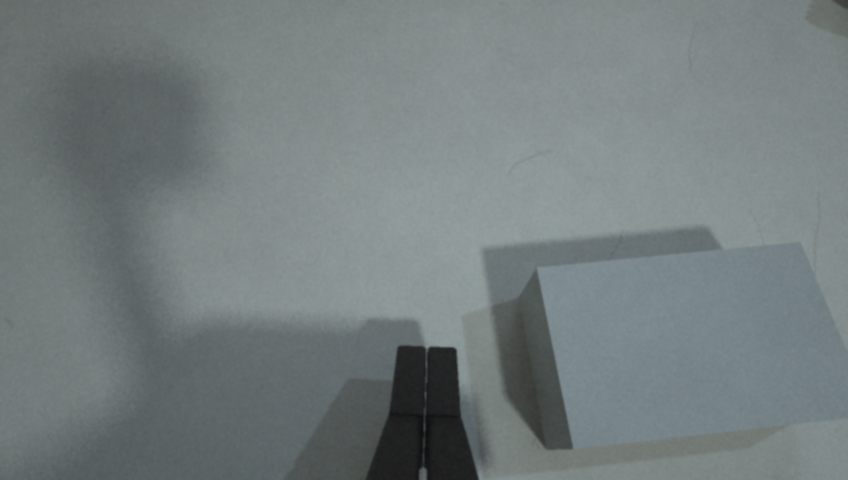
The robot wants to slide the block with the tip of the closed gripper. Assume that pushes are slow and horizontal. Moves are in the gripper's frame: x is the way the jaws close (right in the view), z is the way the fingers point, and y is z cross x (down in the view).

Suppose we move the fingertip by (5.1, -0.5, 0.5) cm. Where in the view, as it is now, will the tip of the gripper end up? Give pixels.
(604, 353)

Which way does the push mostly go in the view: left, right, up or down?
right

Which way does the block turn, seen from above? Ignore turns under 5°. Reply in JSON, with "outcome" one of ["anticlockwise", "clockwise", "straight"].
{"outcome": "straight"}
